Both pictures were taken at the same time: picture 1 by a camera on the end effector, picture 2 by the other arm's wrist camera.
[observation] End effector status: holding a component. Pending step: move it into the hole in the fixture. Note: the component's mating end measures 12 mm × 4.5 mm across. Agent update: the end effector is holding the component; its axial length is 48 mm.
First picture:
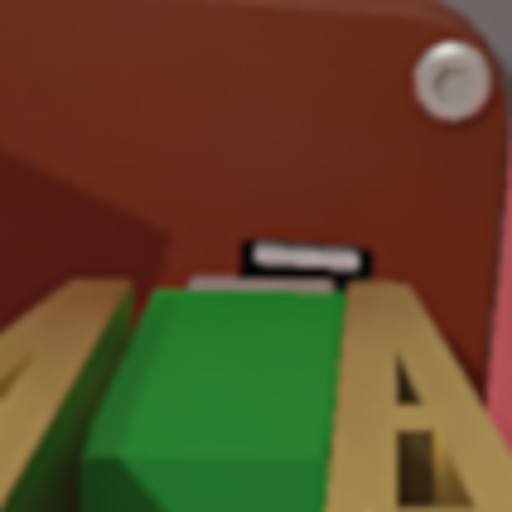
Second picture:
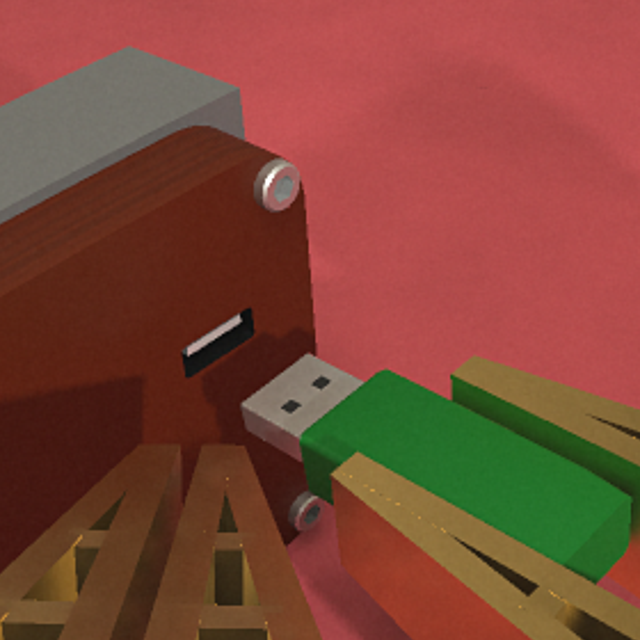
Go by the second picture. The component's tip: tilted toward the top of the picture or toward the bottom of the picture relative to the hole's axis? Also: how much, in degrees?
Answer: Down, 2°
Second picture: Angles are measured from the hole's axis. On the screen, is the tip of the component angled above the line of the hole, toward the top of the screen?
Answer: No
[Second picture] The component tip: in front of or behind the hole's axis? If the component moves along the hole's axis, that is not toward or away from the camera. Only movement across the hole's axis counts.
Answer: In front
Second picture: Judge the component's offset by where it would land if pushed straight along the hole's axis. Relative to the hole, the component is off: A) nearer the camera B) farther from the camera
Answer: A
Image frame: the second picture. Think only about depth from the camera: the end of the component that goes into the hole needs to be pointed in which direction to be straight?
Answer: Toward the camera
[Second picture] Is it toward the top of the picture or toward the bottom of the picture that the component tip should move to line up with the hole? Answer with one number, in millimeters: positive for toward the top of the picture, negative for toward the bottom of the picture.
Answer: 1
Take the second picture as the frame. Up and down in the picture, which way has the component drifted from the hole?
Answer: Down
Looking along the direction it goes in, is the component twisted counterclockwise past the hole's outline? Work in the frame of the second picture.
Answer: Yes.
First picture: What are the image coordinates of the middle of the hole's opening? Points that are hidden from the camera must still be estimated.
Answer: x=305, y=270
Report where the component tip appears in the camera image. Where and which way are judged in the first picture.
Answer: x=262, y=303
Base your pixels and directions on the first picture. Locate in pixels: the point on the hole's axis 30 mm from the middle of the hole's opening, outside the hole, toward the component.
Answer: x=287, y=393
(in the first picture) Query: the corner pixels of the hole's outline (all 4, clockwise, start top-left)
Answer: x=239, y=239, x=375, y=248, x=371, y=300, x=237, y=291
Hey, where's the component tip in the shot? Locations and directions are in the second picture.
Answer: x=276, y=390
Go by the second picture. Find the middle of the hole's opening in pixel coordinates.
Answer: x=219, y=342
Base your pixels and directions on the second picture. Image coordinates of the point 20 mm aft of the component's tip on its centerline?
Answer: x=396, y=456
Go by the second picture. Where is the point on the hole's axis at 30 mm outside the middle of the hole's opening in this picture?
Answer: x=385, y=442
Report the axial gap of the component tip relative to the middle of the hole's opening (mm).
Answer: 15 mm
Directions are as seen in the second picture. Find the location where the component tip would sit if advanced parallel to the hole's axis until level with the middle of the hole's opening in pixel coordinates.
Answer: x=200, y=344
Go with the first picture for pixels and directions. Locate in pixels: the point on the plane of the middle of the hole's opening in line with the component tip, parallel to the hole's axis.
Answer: x=273, y=251
